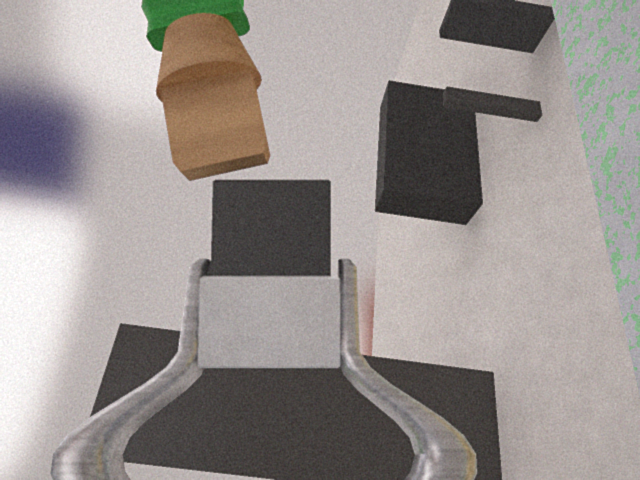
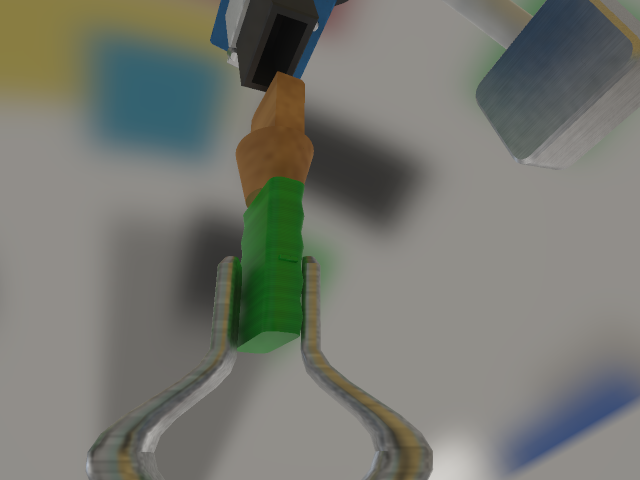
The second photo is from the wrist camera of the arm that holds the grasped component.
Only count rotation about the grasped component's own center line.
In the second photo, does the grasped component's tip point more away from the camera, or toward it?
Away
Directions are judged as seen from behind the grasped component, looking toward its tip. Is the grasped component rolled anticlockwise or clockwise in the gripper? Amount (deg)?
Clockwise, 26°
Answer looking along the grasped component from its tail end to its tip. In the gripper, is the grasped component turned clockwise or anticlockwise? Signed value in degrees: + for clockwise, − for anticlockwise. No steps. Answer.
26
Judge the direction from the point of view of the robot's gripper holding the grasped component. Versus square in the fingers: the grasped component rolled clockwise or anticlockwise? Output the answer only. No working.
Clockwise
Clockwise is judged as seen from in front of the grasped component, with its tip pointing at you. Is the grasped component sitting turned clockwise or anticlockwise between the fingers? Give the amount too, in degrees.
Anticlockwise, 26°
